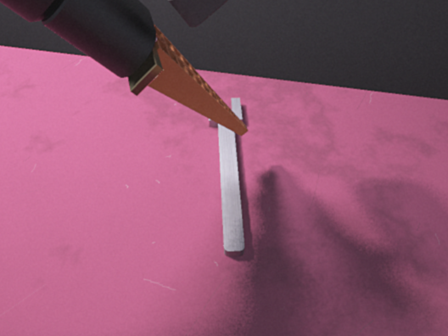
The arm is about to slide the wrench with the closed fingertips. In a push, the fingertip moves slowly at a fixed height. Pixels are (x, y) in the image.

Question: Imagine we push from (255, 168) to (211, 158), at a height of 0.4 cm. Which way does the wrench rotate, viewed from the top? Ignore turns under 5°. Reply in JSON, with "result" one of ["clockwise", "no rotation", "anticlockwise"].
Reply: {"result": "clockwise"}
